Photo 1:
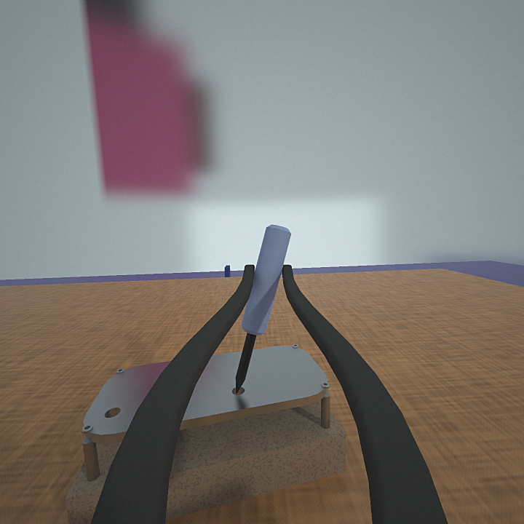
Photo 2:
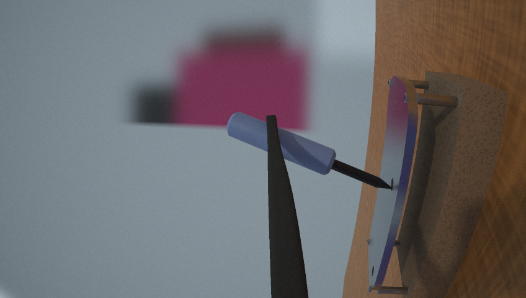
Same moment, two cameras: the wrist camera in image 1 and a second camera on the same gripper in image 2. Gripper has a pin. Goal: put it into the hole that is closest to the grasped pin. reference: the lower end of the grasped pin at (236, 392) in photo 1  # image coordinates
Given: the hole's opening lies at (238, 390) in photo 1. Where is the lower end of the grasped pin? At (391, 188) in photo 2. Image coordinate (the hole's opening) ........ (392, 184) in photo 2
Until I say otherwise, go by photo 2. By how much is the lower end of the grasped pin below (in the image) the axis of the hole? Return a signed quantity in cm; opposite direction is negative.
0.20

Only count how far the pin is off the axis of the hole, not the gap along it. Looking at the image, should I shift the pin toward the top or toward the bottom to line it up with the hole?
Shift it toward the top of the image.

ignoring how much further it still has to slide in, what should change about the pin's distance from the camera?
make it farther

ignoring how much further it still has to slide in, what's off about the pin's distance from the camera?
it's too close

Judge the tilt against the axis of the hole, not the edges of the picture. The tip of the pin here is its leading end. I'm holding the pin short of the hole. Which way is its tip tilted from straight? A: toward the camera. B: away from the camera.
B

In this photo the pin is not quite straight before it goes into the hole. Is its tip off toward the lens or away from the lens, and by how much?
Away from the lens, 5°

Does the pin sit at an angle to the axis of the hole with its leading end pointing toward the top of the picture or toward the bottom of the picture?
Down

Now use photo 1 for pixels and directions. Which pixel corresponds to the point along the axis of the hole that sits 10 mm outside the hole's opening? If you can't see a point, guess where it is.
(237, 373)

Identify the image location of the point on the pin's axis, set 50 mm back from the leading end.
(259, 303)

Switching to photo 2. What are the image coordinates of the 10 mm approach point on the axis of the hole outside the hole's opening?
(373, 183)

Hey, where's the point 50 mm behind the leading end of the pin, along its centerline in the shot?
(304, 152)

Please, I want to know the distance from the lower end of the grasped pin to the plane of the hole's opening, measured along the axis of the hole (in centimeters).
0.03 cm

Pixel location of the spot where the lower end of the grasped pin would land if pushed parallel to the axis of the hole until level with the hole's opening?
(392, 188)

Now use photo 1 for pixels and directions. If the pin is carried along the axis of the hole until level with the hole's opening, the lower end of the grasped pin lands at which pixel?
(236, 393)

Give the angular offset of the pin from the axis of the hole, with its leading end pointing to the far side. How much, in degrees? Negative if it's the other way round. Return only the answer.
-6

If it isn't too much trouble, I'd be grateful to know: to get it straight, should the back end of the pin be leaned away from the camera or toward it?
Toward
